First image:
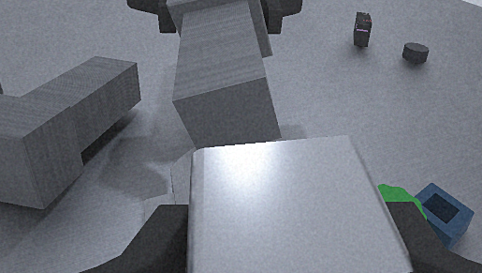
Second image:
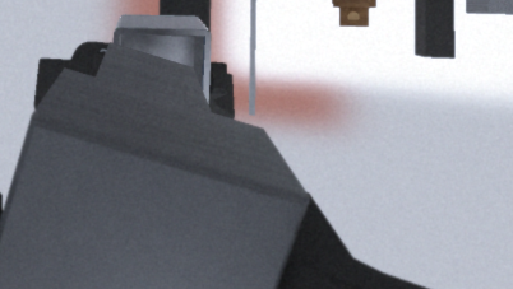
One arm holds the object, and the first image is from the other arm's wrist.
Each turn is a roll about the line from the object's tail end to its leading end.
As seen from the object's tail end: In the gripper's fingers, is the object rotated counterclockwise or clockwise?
clockwise

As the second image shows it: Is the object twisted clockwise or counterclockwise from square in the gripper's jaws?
clockwise

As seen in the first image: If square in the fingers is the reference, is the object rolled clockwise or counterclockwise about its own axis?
counterclockwise

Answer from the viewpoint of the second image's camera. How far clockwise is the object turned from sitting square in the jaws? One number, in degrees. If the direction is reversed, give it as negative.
16.3
